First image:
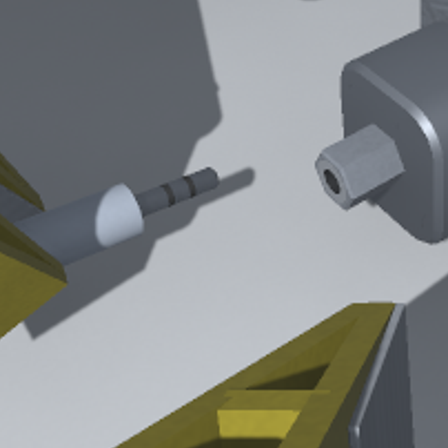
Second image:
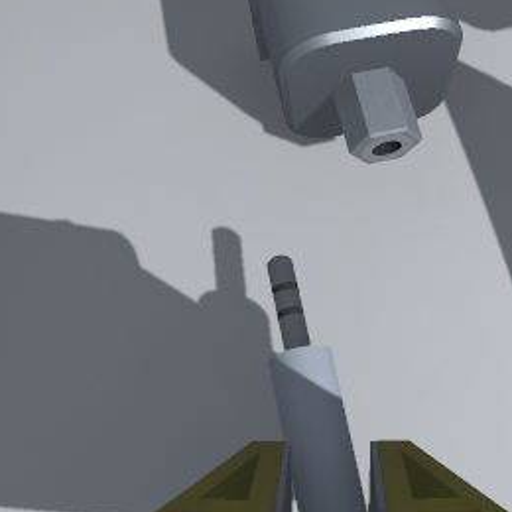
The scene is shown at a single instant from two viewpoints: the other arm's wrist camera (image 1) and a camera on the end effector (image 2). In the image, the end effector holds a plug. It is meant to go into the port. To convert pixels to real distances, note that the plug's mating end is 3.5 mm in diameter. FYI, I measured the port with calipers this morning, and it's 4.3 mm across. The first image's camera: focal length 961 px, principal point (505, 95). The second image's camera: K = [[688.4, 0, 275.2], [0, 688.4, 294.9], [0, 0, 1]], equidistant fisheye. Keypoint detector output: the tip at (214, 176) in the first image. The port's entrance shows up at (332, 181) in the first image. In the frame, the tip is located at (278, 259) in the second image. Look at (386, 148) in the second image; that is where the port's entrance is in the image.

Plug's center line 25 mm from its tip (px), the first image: (56, 238)
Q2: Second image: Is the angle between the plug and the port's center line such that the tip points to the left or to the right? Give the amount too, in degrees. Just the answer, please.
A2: Left, 1°
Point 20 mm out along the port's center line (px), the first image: (213, 245)
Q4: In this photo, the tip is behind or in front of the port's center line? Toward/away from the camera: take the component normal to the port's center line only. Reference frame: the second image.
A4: Behind
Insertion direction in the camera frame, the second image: [-0.20, -0.95, 0.25]
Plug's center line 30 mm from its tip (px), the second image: (325, 478)
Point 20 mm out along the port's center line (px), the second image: (425, 288)
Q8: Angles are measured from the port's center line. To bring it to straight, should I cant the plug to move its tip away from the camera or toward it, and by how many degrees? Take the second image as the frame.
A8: Tip toward the camera, 7°
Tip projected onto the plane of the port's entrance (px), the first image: (272, 147)
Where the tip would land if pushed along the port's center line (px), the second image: (263, 188)
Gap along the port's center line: 10.6 mm
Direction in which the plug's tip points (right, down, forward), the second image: [-0.19, -0.91, 0.37]
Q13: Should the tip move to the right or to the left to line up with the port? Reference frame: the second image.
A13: Right
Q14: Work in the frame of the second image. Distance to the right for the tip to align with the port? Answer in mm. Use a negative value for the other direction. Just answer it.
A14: 17.9
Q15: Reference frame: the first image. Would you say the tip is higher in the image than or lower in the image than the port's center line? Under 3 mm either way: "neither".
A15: Higher
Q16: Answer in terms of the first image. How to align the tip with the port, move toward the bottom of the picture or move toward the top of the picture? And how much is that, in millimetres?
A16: Down, 9.1 mm
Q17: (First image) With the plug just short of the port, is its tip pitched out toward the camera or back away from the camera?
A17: Back away from the camera
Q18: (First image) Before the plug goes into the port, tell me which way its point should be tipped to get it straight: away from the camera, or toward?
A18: Toward
